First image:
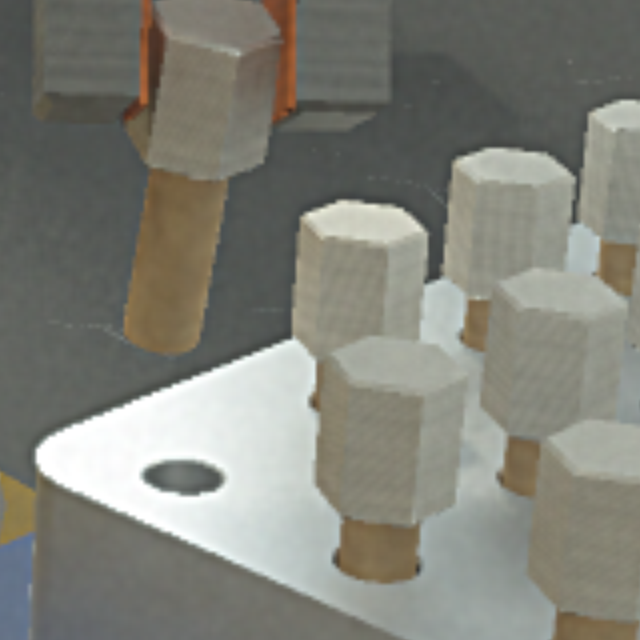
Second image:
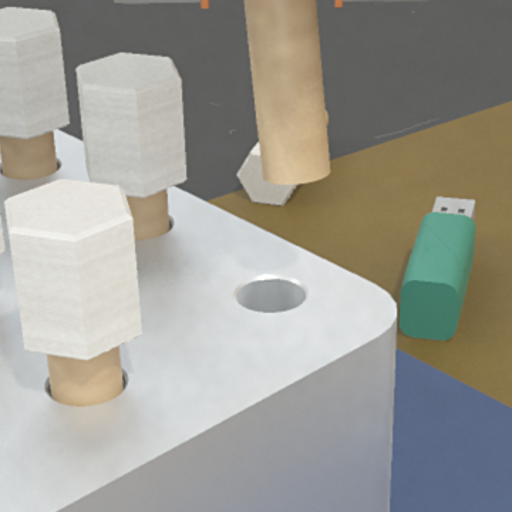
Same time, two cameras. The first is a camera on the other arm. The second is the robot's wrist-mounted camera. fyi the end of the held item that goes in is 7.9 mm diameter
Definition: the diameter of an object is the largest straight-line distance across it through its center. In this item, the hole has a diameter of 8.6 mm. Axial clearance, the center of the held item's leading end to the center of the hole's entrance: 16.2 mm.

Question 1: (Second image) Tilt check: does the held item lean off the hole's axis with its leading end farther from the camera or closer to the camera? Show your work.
If it were straight, the held item would be seen about 65° from end-on
It's seen about 73° from end-on
Its back end leans 73 - 65 = 8° farther from the camera, so its leading end points closer to the camera
Answer: closer
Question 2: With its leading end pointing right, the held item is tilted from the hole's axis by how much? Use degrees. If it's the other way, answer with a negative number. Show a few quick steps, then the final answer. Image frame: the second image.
Leading end at [296, 173]
10 mm back along its center line: [288, 89]
If it were straight, that would be at [295, 93]
The difference has a component of 7.3 px left
At about 8.84 px/mm, that's 7.3 / 8.84 = 0.8 mm
Its back end leans asin(0.8 / 10) = 5° that way, so its leading end points right
Answer: 5
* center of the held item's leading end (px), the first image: [161, 333]
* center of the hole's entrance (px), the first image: [183, 476]
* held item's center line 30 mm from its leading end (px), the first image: [207, 74]
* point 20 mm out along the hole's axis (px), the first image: [194, 300]
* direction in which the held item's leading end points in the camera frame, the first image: [-0.16, 0.86, 0.48]
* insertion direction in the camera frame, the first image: [-0.06, 0.93, 0.36]
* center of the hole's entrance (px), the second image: [271, 293]
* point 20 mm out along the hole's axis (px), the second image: [268, 143]
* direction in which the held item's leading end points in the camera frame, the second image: [0.09, 0.91, 0.41]
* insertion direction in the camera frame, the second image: [0.00, 0.85, 0.53]
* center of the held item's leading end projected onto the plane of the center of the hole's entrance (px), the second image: [297, 293]
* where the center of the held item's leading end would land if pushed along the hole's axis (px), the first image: [152, 475]
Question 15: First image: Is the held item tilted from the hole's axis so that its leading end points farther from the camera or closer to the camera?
farther
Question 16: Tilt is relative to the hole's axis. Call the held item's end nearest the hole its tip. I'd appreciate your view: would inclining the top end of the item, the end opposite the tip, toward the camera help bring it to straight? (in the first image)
No
